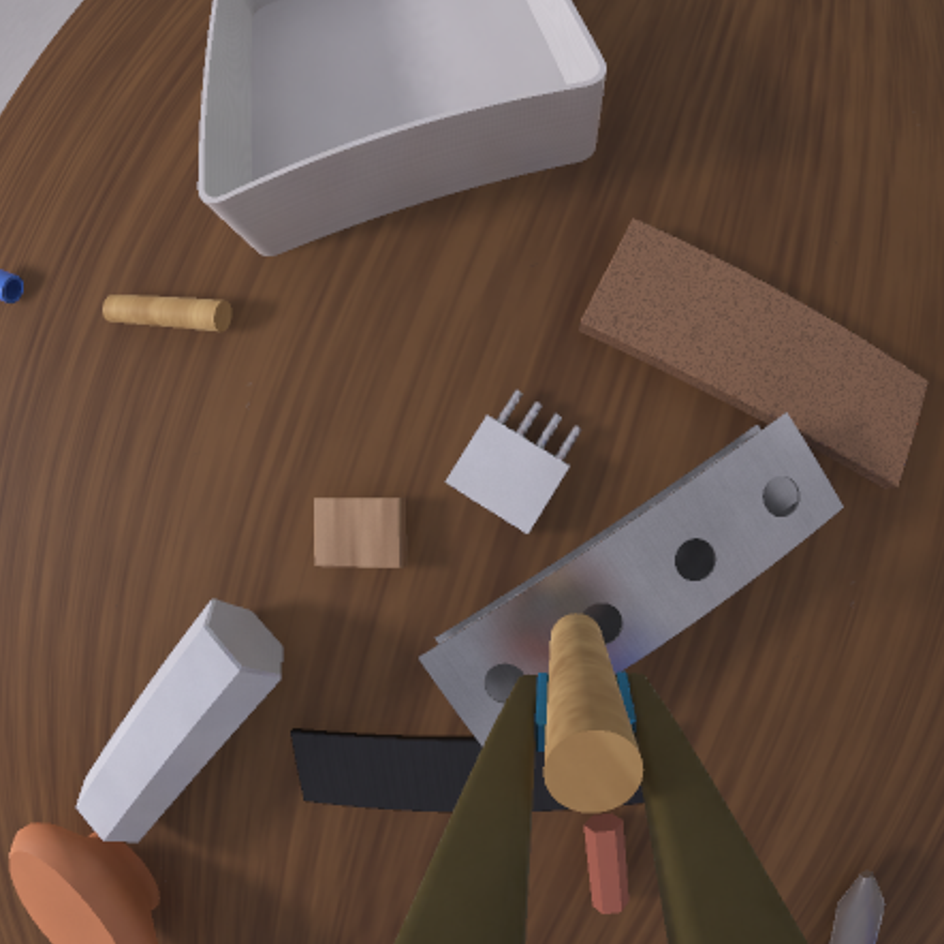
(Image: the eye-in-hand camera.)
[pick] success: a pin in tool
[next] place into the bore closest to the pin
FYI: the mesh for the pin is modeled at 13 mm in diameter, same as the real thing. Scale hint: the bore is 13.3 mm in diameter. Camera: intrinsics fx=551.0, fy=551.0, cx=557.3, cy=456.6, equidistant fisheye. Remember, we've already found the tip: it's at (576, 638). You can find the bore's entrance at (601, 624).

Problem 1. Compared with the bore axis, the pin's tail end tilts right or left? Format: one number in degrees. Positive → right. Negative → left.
-1

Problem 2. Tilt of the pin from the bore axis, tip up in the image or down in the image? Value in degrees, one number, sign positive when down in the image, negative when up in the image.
-1

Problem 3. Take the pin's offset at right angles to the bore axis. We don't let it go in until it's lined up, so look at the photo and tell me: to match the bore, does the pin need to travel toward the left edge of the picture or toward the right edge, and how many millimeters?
Toward the right edge, 9 mm

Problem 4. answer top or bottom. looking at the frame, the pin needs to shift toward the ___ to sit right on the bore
bottom

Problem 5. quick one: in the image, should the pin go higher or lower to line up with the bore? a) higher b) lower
b

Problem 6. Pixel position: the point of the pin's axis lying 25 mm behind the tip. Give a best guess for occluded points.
(580, 668)

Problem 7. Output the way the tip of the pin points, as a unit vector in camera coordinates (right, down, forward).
[0.00, 0.07, 1.00]

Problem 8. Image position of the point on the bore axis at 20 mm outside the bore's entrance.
(608, 639)

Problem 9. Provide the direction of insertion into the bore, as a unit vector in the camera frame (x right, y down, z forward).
[-0.02, 0.09, 1.00]

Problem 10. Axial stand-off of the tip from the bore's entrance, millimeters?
Hard to tell when looking along the axis: roughly 17 to 35 mm. A look from the side would help.

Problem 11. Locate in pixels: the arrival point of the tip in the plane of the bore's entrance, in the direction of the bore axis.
(571, 617)

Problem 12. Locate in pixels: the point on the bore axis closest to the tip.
(611, 645)
